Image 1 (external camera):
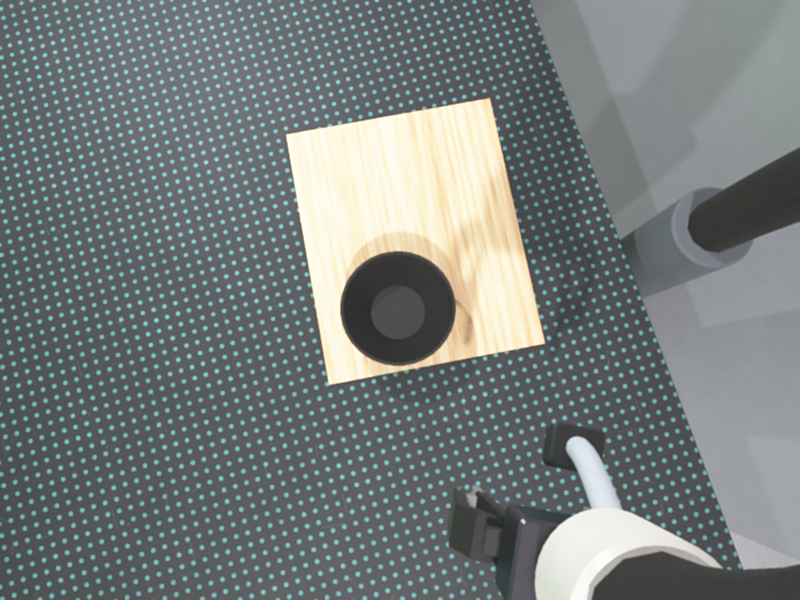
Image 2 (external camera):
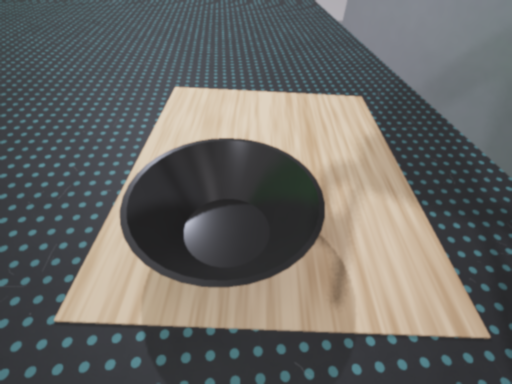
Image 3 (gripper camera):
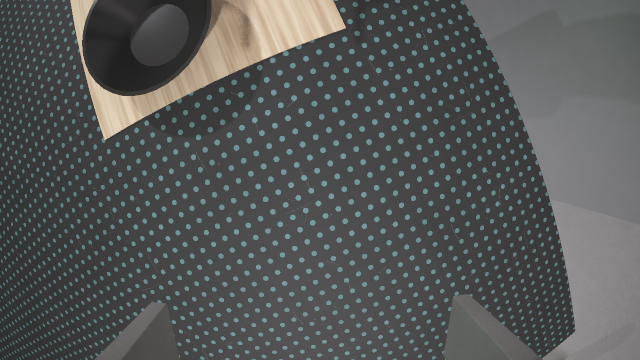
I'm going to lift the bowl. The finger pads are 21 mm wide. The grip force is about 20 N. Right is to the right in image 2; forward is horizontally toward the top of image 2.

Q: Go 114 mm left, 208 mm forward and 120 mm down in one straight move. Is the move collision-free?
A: Yes
